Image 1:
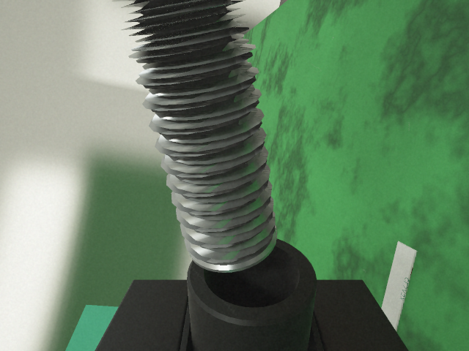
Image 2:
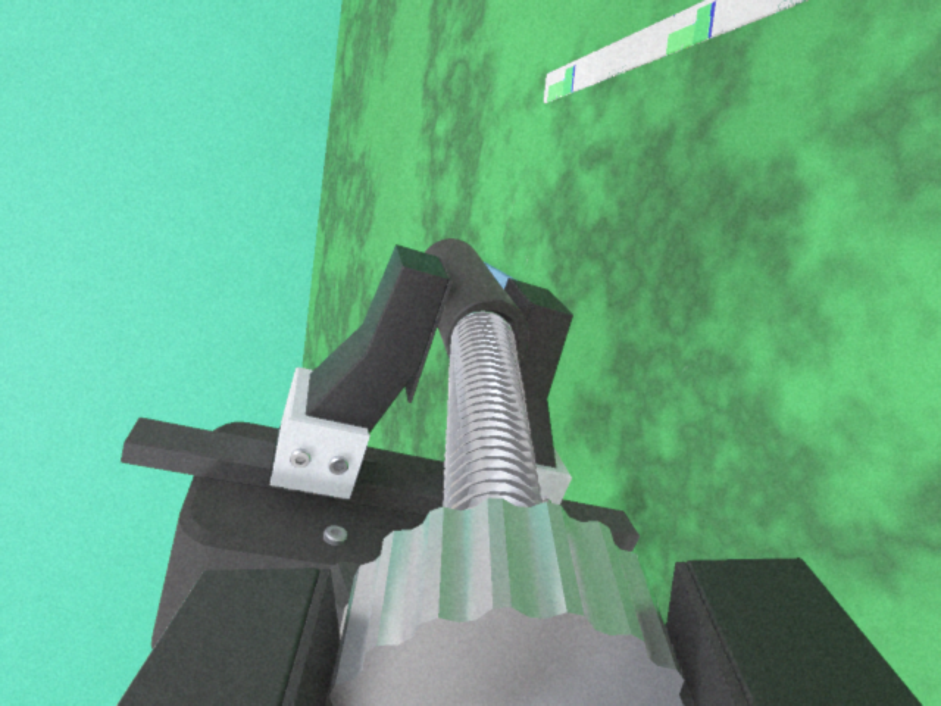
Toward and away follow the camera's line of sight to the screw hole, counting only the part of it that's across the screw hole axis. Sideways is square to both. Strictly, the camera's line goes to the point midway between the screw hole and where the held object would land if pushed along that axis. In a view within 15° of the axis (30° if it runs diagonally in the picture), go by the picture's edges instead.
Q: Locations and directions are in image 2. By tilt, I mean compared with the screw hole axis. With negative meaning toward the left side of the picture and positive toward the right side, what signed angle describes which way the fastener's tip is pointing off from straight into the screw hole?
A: +9°
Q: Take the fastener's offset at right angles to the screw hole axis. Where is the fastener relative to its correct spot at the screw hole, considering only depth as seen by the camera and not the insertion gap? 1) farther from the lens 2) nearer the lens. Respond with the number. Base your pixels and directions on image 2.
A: 2
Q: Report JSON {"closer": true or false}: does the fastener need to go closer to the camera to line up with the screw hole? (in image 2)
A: {"closer": false}
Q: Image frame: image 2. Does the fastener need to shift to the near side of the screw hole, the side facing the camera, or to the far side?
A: far
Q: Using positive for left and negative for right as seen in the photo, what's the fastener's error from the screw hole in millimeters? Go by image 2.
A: +1 mm
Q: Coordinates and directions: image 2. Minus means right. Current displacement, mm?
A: 1 mm
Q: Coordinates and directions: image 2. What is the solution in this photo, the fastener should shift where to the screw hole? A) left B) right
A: B
